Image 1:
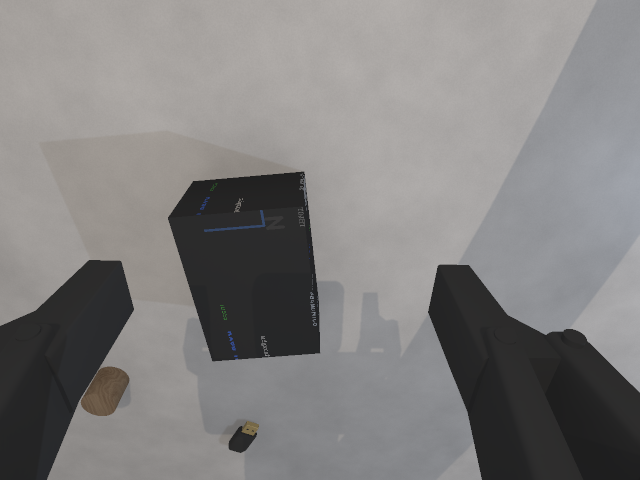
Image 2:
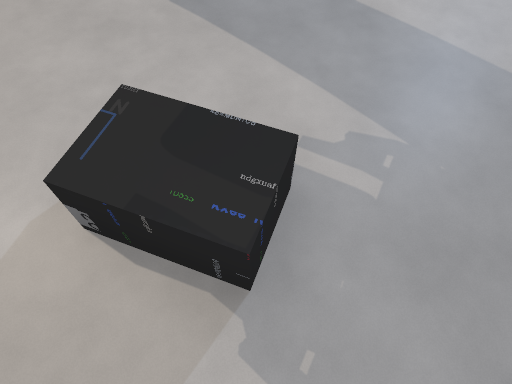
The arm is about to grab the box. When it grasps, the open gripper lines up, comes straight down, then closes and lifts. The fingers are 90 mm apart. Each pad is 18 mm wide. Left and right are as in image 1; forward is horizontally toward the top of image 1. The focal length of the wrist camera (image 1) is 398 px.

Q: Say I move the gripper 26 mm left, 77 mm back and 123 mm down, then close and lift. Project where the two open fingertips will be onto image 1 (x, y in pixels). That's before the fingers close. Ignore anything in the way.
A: (191, 268) and (328, 270)

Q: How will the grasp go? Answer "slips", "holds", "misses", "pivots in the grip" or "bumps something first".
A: holds
